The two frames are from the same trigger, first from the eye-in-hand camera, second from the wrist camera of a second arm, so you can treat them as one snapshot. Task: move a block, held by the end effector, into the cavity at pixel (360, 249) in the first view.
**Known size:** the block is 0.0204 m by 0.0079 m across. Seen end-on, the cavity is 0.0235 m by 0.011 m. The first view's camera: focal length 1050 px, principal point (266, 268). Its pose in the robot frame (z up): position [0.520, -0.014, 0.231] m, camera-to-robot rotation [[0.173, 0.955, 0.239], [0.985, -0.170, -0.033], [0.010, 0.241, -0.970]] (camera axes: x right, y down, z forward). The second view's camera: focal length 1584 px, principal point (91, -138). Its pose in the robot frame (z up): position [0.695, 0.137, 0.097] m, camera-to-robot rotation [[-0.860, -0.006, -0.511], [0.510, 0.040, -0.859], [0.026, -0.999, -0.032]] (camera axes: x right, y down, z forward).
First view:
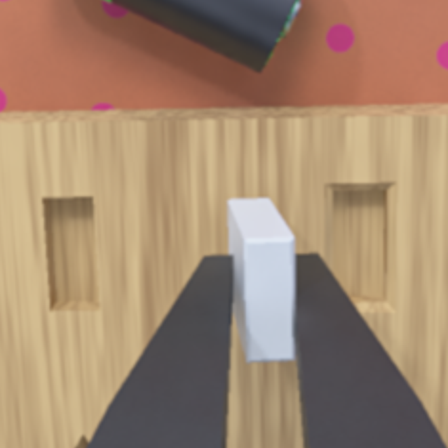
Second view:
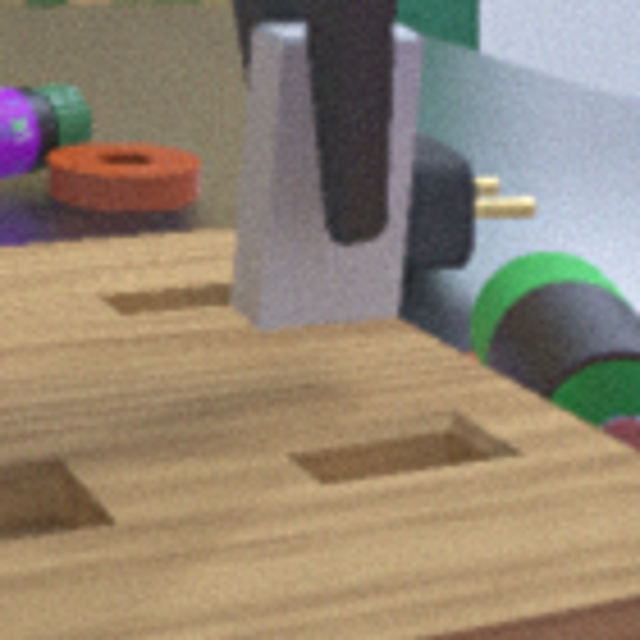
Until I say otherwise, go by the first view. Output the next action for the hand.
Tilt the block's rear end 6° to the left, pivoting on its tip. Move the block 22 mm to the right and 2 mm toward the bottom of the picture. Then guide it straight in.
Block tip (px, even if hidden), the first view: (249, 250)
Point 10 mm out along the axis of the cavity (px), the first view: (365, 260)
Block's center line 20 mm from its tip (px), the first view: (259, 274)
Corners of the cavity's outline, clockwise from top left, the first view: (333, 192), (388, 191), (387, 304), (333, 305)
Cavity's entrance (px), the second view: (392, 445)
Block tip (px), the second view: (313, 314)
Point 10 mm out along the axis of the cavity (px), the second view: (394, 360)
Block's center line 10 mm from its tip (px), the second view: (320, 241)
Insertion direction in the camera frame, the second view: [-0.03, 1.00, 0.03]
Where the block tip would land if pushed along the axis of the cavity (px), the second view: (311, 378)
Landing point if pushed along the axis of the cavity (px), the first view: (249, 241)
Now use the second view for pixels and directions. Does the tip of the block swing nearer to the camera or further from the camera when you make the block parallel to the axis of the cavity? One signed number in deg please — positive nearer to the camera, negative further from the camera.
4
